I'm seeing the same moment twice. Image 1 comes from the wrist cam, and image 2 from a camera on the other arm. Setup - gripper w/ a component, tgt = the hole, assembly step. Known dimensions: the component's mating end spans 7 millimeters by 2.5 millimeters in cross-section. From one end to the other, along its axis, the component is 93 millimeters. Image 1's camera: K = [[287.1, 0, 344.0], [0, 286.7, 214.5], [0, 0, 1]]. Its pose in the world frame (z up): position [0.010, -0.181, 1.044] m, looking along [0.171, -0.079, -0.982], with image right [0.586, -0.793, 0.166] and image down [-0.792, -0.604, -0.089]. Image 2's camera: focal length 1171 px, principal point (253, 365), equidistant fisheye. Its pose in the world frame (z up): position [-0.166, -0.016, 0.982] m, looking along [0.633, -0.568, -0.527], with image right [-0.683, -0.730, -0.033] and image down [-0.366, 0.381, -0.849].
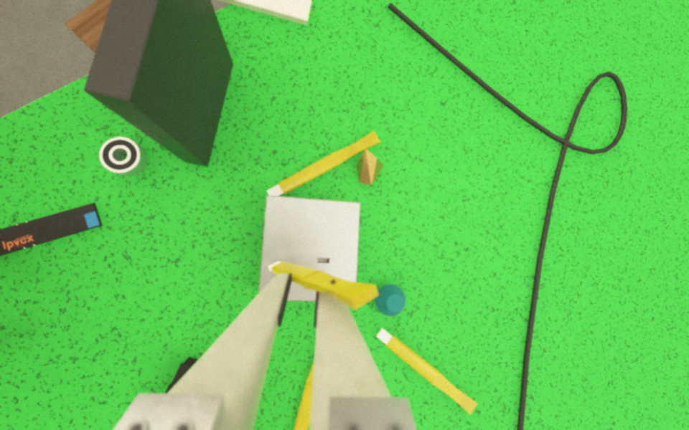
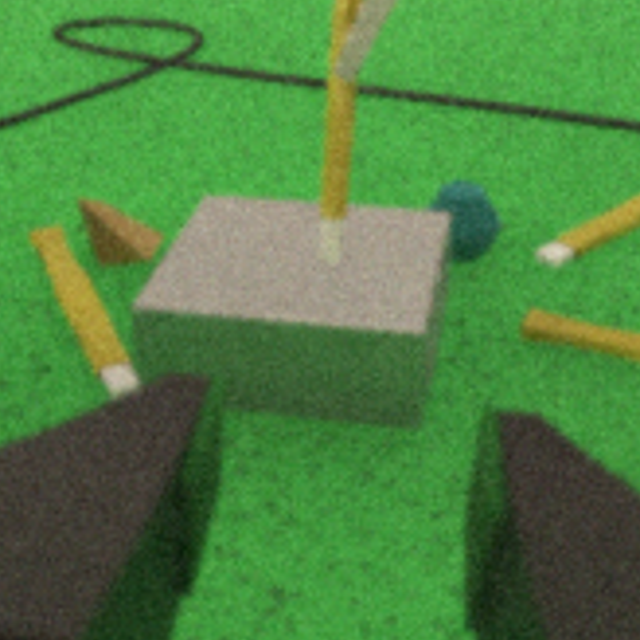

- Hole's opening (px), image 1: (323, 260)
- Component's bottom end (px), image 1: (273, 265)
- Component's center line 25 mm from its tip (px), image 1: (289, 270)
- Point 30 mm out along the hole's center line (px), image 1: (328, 264)
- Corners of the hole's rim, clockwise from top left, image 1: (317, 257), (329, 258), (329, 263), (317, 262)
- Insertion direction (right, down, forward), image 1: [-0.17, 0.09, 0.98]
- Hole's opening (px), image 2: (336, 241)
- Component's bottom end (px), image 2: (329, 261)
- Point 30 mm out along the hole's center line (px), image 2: (336, 124)
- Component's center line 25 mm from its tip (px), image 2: (338, 146)
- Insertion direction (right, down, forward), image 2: [0.03, 0.85, 0.53]
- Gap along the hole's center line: 10 mm
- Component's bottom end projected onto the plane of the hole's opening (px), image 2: (329, 301)
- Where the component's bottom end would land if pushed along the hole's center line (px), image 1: (275, 264)
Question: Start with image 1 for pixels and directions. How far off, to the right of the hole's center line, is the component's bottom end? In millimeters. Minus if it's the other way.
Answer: -30
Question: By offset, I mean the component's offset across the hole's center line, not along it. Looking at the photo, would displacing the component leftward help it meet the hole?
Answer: No
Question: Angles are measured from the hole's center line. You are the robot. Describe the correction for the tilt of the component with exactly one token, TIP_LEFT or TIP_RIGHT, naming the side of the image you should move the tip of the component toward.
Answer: TIP_RIGHT
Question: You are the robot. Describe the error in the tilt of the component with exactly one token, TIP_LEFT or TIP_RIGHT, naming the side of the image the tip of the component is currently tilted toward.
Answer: TIP_LEFT
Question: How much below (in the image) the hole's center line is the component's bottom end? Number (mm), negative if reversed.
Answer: 2
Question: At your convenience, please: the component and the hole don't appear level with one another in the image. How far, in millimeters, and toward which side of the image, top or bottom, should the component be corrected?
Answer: Toward the top, 2 mm
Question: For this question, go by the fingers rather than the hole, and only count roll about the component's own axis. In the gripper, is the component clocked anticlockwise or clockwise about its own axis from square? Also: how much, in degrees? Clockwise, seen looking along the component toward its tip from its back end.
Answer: 25 degrees anticlockwise
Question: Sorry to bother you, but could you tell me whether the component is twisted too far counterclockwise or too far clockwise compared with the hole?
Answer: Counterclockwise
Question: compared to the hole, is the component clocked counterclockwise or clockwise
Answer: counterclockwise
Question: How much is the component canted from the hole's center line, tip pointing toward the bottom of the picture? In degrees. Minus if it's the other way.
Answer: -2
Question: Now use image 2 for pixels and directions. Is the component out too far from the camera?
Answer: No
